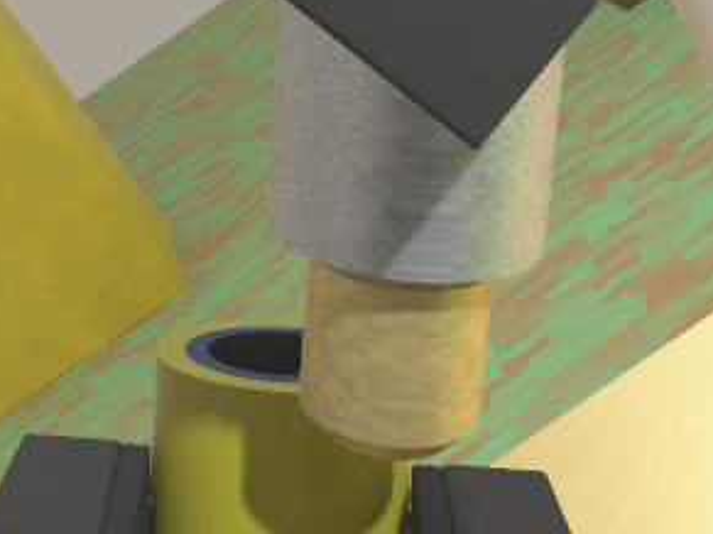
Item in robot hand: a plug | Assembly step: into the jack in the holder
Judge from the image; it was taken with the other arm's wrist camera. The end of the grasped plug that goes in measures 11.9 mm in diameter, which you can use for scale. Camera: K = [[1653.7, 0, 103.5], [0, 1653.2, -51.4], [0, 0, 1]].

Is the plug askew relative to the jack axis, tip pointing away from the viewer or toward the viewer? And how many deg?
8.6 degrees away

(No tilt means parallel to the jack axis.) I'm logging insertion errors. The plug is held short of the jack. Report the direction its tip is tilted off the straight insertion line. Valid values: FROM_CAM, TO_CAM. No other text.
FROM_CAM

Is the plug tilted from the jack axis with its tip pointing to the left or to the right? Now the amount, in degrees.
2.0 degrees left

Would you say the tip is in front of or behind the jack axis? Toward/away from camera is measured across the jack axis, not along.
in front

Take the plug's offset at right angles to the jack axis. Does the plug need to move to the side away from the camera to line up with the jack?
Yes

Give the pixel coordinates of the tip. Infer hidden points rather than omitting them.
[386, 429]

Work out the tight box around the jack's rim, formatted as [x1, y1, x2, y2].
[206, 332, 362, 376]

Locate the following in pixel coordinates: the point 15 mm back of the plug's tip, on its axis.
[404, 215]

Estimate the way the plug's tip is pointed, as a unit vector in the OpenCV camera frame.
[-0.05, 0.98, 0.19]

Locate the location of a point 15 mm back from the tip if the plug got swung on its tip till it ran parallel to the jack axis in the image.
[395, 205]

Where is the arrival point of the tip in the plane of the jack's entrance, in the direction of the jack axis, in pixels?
[385, 440]
